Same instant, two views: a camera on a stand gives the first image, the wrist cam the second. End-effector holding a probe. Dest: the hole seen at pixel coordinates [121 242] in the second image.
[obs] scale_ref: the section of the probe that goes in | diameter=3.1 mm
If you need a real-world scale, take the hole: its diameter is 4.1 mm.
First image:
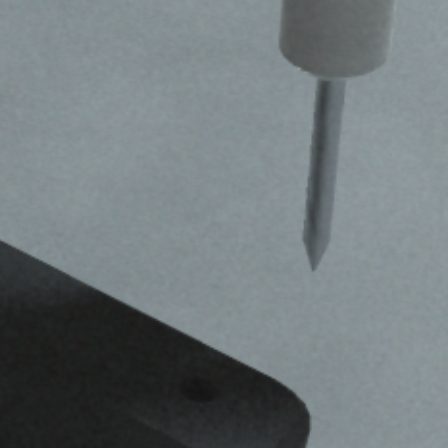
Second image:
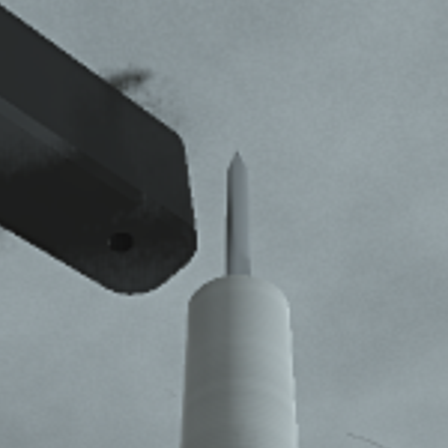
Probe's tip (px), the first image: (313, 270)
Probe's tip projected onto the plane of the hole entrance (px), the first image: (310, 284)
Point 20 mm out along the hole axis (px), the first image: (229, 244)
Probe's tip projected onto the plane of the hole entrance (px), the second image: (236, 144)
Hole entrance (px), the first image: (198, 389)
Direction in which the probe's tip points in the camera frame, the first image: [0.06, 0.79, 0.62]
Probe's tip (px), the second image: (237, 152)
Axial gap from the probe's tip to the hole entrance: 0.0021 m
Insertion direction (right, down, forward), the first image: [-0.06, 0.80, 0.60]

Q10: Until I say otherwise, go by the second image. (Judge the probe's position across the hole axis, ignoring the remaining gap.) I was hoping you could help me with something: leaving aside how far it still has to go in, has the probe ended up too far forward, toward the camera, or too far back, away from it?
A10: forward
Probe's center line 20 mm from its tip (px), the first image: (326, 129)
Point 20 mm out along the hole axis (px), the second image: (124, 338)
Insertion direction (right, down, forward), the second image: [-0.10, -0.60, 0.79]

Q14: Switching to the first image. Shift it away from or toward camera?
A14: Toward
